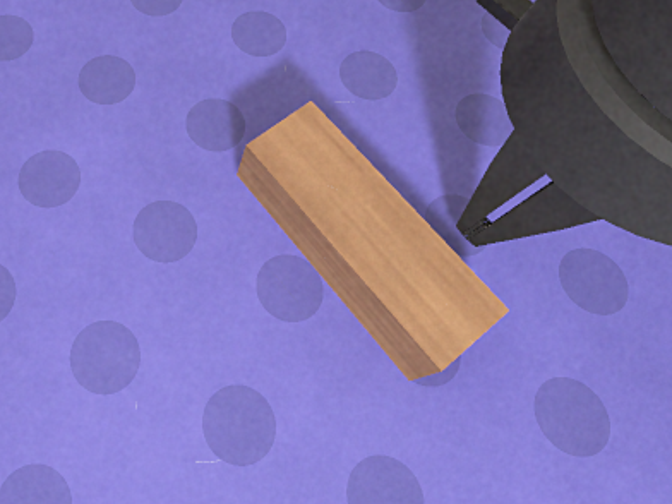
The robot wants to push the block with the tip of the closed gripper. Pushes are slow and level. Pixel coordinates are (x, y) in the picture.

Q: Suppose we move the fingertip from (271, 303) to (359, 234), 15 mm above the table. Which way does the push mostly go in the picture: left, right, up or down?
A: right

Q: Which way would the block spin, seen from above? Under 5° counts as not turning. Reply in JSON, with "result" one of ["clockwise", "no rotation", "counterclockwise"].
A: {"result": "no rotation"}
